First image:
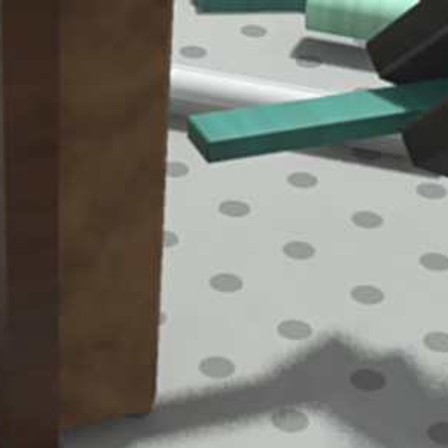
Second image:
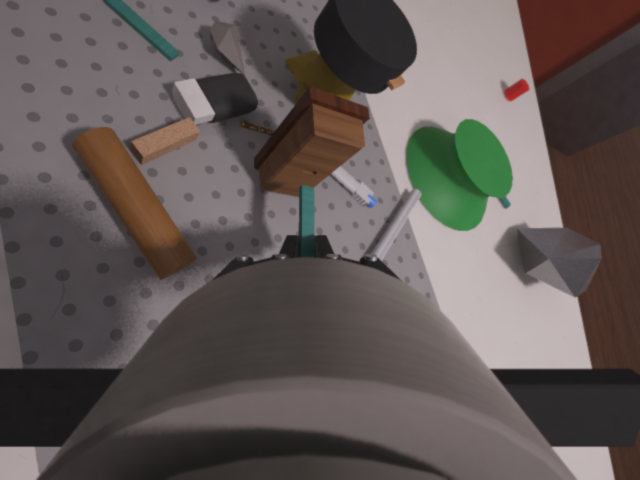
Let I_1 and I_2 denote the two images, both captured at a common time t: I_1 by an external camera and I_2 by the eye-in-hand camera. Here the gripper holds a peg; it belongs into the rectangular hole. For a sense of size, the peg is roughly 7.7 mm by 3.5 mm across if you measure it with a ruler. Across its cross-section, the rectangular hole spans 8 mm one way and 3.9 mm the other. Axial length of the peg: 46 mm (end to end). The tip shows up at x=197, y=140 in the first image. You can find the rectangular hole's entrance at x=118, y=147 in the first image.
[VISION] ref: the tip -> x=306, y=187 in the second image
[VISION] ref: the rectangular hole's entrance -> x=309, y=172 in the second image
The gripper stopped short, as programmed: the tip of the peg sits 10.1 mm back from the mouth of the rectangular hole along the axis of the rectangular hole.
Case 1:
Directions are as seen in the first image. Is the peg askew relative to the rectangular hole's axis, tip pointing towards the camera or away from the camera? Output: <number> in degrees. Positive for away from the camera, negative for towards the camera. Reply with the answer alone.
3
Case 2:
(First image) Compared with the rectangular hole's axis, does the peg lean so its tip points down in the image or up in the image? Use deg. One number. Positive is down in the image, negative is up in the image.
-2
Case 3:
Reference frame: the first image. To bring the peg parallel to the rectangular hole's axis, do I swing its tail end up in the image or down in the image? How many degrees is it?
up, 2 degrees
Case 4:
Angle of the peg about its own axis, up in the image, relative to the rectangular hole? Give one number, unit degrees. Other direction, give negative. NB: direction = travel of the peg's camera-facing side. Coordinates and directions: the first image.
1
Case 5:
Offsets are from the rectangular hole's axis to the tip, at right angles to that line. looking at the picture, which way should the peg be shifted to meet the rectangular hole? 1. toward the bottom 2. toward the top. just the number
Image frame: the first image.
2
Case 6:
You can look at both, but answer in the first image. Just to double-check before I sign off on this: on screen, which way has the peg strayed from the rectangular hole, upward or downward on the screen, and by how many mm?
Downward, 1 mm
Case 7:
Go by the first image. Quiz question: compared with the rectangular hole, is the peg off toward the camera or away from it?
Toward it
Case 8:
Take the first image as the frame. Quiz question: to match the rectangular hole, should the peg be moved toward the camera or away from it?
Away from it
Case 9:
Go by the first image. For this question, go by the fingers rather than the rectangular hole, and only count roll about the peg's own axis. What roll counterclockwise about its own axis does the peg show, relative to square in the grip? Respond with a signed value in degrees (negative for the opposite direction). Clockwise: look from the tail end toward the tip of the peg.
-31
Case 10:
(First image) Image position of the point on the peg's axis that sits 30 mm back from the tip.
x=395, y=109
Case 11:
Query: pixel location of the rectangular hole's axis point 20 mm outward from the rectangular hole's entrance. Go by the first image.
x=252, y=122
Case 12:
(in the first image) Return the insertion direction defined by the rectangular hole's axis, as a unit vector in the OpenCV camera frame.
[-0.90, 0.23, -0.37]
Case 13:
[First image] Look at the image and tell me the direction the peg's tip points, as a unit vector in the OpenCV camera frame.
[-0.92, 0.19, -0.33]
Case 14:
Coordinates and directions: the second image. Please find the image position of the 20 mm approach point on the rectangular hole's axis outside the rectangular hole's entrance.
x=311, y=205
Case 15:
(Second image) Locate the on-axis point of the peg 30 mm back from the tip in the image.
x=306, y=239
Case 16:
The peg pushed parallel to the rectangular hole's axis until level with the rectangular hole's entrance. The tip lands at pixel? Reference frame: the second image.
x=305, y=170
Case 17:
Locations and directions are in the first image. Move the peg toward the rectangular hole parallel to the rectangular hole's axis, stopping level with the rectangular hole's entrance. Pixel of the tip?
x=127, y=153
